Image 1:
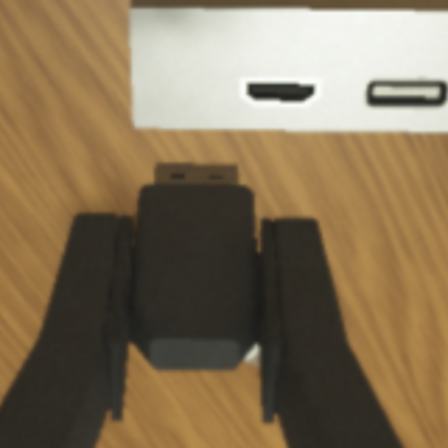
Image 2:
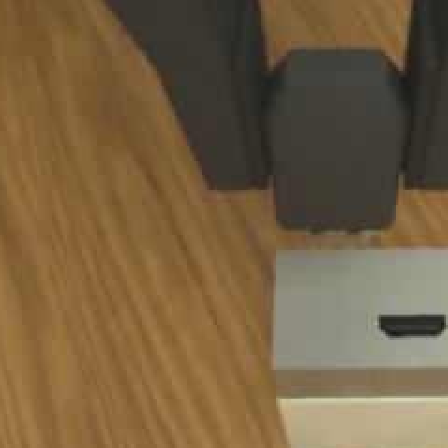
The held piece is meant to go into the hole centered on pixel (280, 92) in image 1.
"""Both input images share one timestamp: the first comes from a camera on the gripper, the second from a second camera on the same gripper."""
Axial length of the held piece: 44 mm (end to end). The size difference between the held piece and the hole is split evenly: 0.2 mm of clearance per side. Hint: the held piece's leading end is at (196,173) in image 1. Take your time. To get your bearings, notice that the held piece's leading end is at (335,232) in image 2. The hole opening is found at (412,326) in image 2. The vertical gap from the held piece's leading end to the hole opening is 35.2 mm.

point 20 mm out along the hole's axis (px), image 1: (285,147)
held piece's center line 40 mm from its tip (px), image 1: (194,335)
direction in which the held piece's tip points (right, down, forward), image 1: [-0.01, -0.61, 0.79]
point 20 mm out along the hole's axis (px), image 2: (422,289)
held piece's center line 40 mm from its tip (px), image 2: (336,87)
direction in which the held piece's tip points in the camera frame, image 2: [0.00, 0.53, 0.85]
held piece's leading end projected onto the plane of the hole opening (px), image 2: (335,306)
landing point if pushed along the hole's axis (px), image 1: (198,70)

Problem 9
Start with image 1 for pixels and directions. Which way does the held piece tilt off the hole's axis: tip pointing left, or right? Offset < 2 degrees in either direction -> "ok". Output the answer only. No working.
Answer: ok

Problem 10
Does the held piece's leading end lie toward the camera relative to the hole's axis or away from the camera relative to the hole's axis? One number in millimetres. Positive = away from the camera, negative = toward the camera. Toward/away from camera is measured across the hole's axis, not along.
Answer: -5.6

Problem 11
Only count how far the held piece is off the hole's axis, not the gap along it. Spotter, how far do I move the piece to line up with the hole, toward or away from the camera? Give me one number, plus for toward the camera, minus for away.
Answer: -5.6 mm

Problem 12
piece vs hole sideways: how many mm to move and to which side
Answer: 15.9 mm, right

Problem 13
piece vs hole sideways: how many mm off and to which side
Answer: 15.9 mm, left
